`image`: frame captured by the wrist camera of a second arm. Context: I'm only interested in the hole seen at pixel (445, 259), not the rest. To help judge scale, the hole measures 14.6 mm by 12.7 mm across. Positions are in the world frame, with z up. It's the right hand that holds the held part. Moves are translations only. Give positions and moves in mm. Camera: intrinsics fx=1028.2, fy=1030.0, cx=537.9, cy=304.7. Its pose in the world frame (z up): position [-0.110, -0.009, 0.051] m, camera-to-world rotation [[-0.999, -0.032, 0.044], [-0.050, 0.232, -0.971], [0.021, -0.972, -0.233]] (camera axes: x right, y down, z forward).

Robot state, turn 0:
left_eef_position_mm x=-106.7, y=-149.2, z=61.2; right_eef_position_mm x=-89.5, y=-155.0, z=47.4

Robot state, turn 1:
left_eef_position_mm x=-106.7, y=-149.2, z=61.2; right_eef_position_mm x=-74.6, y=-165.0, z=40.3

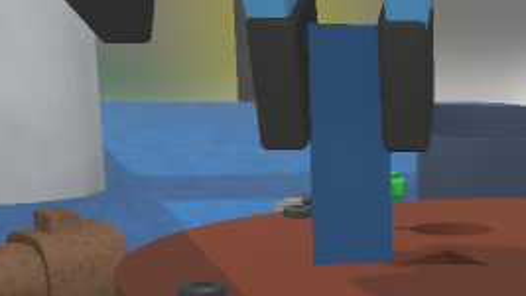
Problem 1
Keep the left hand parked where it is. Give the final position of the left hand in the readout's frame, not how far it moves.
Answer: x=-106.7, y=-149.2, z=61.2
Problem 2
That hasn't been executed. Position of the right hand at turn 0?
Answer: x=-89.5, y=-155.0, z=47.4
